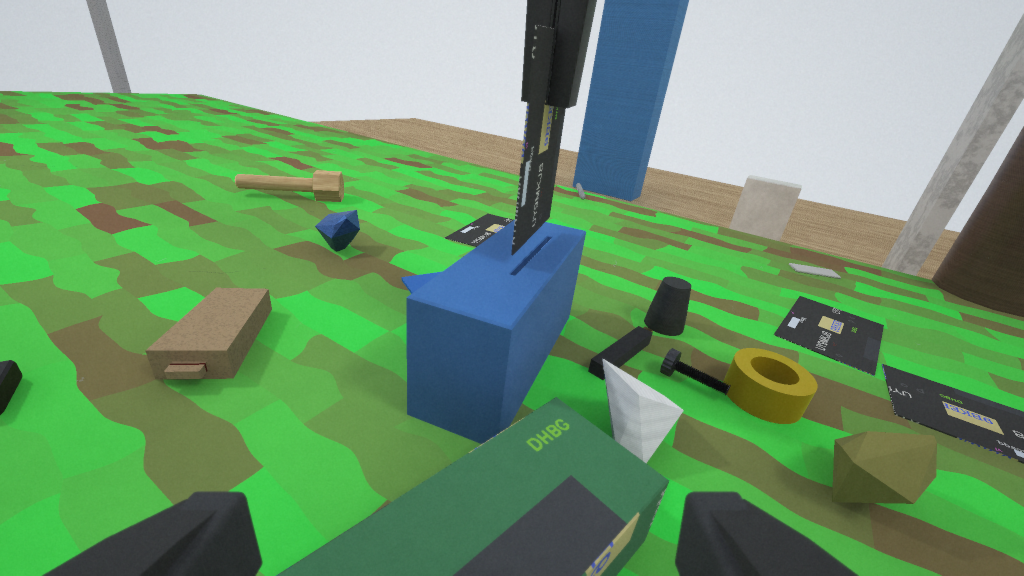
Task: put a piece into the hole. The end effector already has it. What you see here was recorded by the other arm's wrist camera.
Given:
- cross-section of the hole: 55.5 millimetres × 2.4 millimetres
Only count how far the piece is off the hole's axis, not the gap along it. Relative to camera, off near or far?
Far
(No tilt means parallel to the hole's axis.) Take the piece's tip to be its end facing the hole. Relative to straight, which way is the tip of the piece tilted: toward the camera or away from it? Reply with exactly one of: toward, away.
away
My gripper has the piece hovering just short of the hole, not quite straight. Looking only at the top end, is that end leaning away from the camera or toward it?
Toward the camera.
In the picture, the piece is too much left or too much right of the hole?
Too much left
